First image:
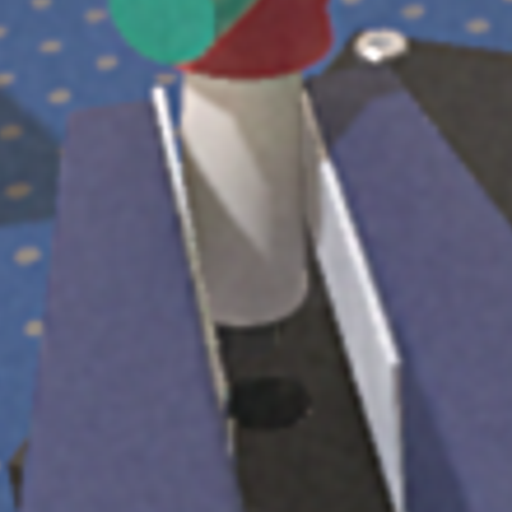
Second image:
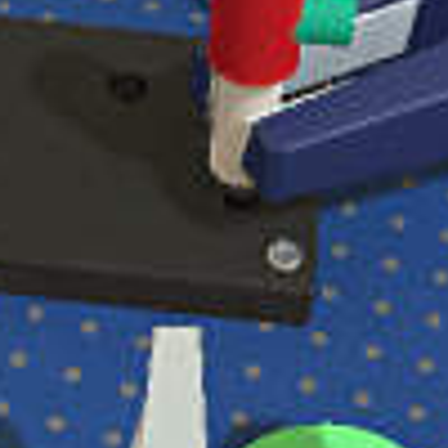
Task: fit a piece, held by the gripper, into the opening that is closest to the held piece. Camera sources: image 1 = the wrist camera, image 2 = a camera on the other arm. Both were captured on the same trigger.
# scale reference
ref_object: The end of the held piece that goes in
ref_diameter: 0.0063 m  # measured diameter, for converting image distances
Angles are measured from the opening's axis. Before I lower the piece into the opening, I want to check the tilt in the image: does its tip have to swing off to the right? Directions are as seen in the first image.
Yes
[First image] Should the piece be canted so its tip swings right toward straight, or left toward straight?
Right
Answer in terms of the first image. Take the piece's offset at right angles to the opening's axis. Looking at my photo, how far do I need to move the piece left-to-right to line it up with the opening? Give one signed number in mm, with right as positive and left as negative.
+2 mm
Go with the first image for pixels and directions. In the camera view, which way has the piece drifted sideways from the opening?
To the left
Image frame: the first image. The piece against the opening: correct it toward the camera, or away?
toward the camera
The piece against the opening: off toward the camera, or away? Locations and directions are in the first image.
away
